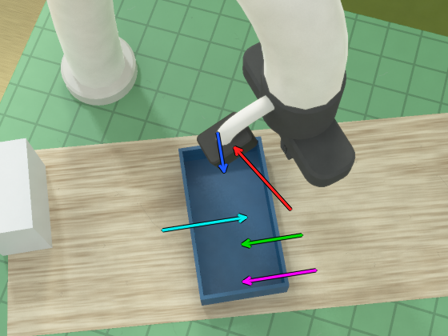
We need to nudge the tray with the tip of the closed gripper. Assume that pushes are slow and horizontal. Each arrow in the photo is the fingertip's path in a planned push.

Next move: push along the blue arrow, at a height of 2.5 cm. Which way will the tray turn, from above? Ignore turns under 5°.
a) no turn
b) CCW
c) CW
a

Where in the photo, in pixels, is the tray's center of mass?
(231, 220)

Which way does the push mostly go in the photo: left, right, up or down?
down

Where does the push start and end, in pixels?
From (217, 133) to (224, 171)
